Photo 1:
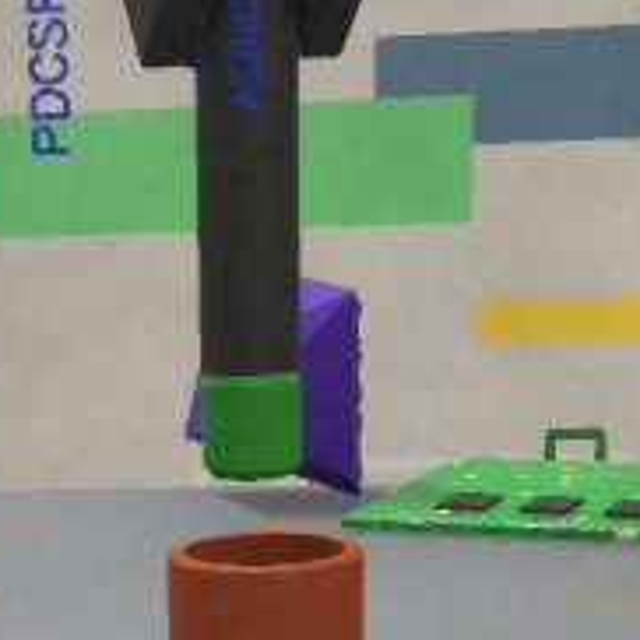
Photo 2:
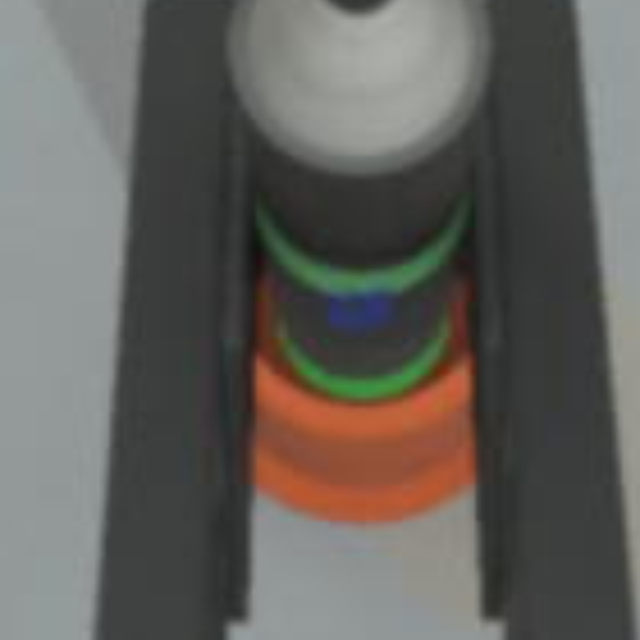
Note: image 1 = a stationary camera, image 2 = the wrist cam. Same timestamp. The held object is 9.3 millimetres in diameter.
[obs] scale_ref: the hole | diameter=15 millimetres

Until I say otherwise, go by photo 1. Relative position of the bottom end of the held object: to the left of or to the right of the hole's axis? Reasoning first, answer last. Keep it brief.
Lower end at (252, 474), hole at (264, 549)
Gap along the axis ≈ 6.6 mm
Pushed straight in, it lands at (253, 543)
Its miss has a component of 11.3 px to the left
Scale that way ≈ 10.7 px/mm
Offset = 11.3 / 10.7 = 1.1 mm
Final answer: Left

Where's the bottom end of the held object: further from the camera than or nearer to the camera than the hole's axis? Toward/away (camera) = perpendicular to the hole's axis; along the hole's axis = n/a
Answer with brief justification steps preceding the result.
Lower end at (252, 474), hole at (264, 549)
Gap along the axis ≈ 6.6 mm
Pushed straight in, it lands at (253, 543)
Its miss has a component of 6.3 px further from the camera
Scale that way ≈ 2.11 px/mm
Offset = 6.3 / 2.11 = 3.0 mm
Final answer: Further

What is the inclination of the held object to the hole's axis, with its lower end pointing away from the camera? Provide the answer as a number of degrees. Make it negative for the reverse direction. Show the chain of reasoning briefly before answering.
If it were straight, the held object would be seen about 80° from end-on
It's seen about 80° from end-on
Its rear end leans 80 - 80 = 0°
Final answer: 0

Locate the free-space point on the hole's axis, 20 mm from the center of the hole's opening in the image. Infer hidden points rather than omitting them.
(261, 334)

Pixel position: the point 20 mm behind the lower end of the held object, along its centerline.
(248, 258)

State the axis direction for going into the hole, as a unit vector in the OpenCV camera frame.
[0.05, 0.96, 0.29]

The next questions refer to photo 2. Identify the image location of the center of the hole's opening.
(361, 270)

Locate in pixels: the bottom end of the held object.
(362, 313)

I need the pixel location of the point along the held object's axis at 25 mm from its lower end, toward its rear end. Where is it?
(362, 252)

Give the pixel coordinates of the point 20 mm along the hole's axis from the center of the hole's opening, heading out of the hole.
(360, 220)

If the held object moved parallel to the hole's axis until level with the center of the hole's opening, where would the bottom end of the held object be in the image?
(362, 327)

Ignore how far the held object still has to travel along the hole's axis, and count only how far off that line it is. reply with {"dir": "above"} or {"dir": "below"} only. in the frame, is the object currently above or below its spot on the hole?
{"dir": "below"}
